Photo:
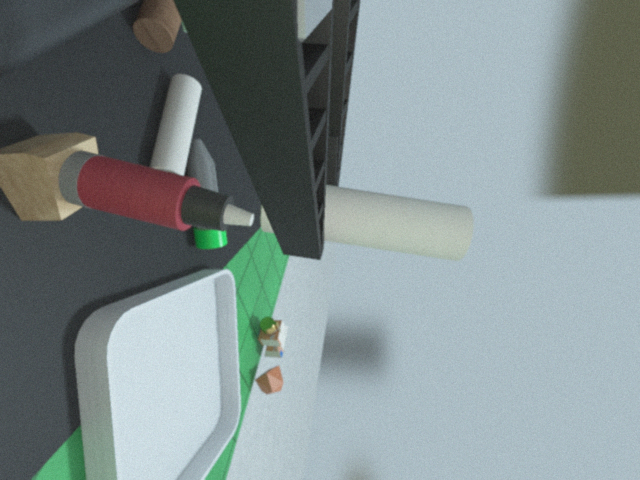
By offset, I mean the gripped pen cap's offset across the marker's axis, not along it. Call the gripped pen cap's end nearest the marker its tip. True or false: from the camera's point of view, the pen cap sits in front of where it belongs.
True
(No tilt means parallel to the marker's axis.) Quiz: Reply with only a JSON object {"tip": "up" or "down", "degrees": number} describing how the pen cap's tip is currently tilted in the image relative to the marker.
{"tip": "down", "degrees": 5.0}
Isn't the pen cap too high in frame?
Yes
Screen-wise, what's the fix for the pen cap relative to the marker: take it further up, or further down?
Take it further down on the screen.
